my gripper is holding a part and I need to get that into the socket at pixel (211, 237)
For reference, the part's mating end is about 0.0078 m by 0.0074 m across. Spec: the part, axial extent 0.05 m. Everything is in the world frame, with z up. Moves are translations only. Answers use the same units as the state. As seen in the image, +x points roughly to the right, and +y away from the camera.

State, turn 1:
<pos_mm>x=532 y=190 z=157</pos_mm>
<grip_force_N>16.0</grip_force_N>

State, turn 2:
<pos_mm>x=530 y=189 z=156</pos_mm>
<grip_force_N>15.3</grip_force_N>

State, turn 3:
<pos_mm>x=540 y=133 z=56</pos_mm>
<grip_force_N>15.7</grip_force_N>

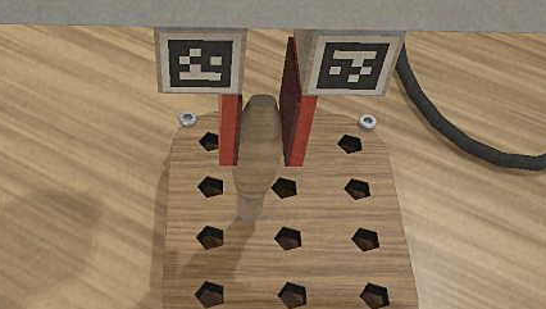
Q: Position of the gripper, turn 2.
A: x=530 y=189 z=156
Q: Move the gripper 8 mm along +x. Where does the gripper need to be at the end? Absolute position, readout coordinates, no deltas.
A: x=548 y=133 z=56
